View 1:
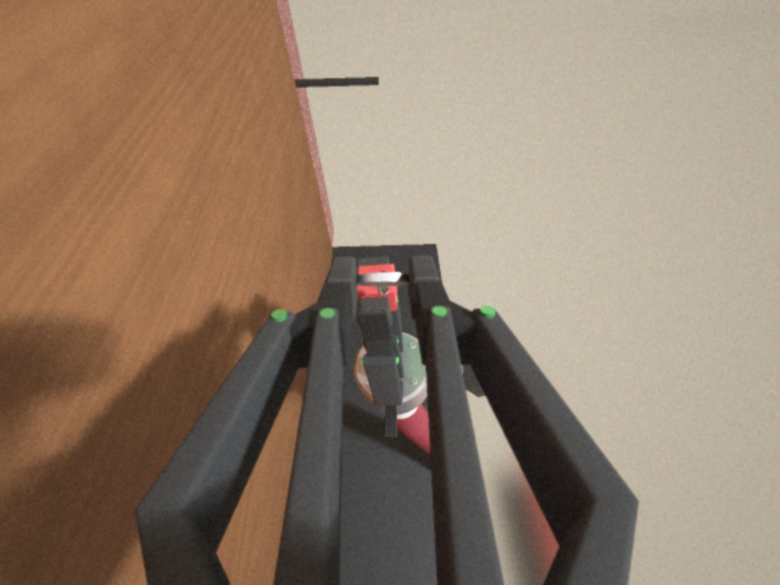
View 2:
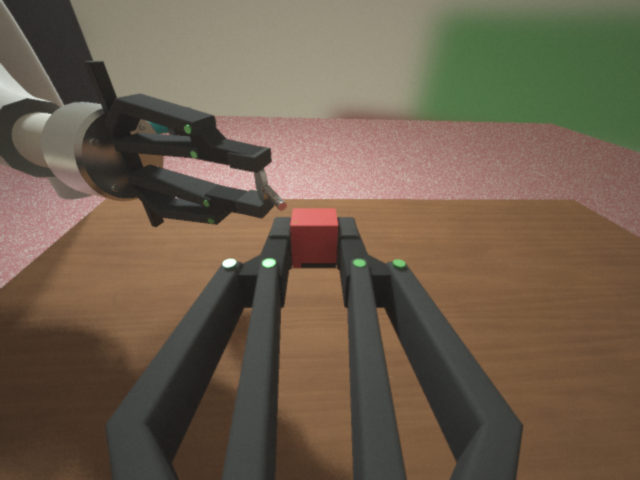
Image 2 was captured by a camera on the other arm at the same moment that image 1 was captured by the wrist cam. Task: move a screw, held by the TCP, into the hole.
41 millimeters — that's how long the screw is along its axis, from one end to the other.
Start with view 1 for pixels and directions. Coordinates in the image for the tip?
(382, 289)
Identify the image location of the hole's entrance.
(380, 274)
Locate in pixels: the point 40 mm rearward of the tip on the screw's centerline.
(382, 277)
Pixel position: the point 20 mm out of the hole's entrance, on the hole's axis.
(376, 251)
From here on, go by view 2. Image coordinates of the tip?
(282, 206)
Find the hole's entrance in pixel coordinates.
(318, 220)
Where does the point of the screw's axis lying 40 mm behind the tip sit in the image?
(257, 179)
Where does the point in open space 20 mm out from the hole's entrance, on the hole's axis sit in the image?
(317, 204)
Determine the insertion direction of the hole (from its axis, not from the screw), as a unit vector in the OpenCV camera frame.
[0.00, 0.51, -0.86]
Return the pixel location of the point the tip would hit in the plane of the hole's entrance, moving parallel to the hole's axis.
(280, 215)
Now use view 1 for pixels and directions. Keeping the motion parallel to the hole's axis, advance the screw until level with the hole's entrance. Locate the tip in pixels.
(385, 301)
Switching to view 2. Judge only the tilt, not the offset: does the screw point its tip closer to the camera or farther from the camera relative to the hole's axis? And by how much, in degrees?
farther, 3.1°
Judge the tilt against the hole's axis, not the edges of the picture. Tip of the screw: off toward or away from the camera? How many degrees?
Away, 3.1°
